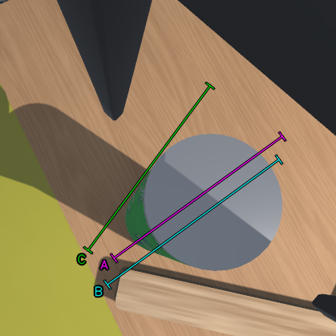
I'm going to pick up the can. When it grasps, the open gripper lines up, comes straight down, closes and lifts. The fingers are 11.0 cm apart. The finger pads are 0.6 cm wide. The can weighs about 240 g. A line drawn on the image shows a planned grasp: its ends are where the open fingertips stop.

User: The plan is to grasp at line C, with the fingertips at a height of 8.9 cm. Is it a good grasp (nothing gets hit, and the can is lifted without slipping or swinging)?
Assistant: No
